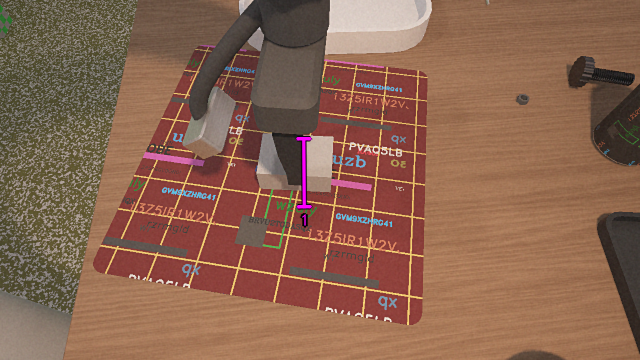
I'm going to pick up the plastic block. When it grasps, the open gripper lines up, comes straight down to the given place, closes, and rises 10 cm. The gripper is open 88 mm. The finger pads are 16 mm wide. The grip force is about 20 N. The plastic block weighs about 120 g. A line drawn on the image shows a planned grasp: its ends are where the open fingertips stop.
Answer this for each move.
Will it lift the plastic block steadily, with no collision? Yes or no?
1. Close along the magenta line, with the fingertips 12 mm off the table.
Yes
